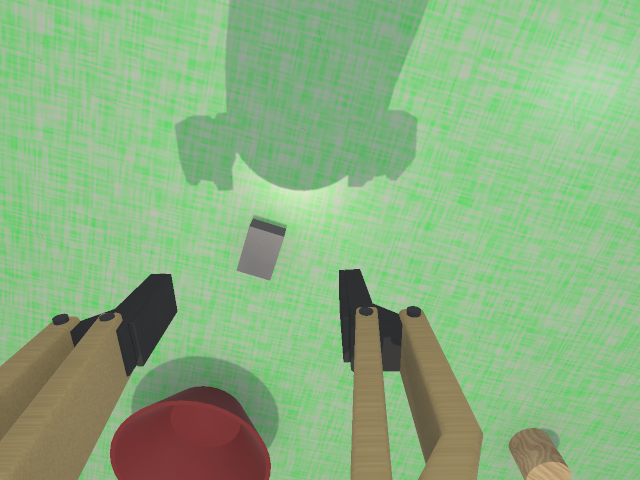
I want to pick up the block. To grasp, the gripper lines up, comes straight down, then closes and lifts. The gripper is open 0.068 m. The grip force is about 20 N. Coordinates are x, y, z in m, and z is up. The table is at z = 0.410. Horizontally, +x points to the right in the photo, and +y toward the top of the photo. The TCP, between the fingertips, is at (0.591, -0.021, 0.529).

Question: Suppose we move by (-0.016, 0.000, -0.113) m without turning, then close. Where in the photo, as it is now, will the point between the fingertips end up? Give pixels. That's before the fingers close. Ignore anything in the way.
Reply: (257, 210)

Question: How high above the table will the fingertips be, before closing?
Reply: 0.006 m

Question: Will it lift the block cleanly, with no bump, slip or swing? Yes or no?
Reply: No

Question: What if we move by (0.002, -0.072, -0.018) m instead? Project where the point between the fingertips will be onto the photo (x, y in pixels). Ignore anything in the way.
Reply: (273, 398)

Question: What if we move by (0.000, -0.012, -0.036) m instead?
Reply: (268, 277)

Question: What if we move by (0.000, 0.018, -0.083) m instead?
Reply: (275, 195)

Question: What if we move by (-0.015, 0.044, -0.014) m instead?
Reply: (219, 179)
